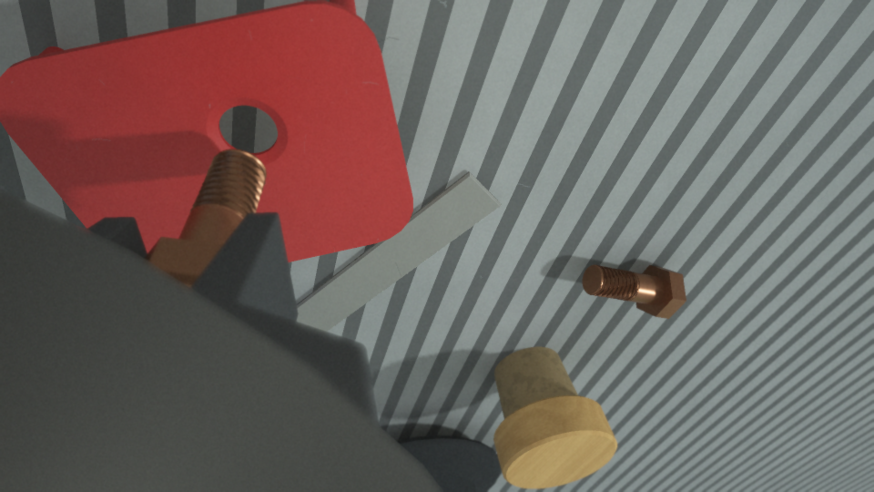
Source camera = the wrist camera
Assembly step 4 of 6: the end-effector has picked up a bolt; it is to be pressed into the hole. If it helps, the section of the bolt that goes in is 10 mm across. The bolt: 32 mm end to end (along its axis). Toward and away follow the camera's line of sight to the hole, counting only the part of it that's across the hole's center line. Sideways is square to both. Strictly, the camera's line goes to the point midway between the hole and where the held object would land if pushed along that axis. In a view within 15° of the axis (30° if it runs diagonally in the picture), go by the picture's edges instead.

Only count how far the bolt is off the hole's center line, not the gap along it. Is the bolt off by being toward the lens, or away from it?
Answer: Away from the lens, 4 mm.

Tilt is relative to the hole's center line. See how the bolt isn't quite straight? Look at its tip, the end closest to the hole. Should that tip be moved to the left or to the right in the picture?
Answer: Left

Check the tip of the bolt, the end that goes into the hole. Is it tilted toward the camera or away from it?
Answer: Toward the camera

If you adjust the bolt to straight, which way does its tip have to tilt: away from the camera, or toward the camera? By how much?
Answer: Away from the camera, 9 degrees

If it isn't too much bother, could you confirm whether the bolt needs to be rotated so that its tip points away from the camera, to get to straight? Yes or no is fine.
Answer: Yes
